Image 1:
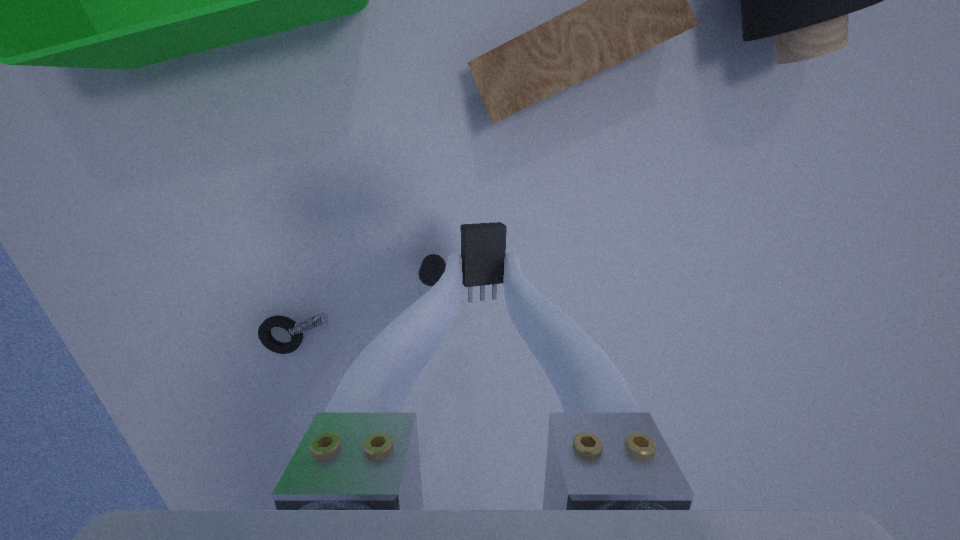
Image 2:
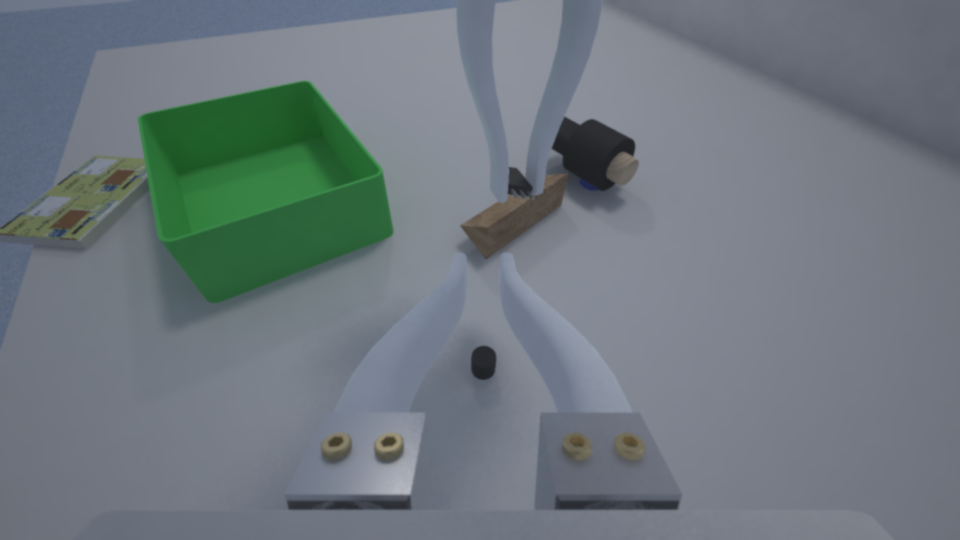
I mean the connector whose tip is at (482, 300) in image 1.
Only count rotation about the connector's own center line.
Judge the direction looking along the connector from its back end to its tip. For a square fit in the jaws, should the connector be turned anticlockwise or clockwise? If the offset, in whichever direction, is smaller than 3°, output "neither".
clockwise
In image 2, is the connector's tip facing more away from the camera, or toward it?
toward
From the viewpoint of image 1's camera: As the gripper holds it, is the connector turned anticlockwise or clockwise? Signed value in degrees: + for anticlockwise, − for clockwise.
18
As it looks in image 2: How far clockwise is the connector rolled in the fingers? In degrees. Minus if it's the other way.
18
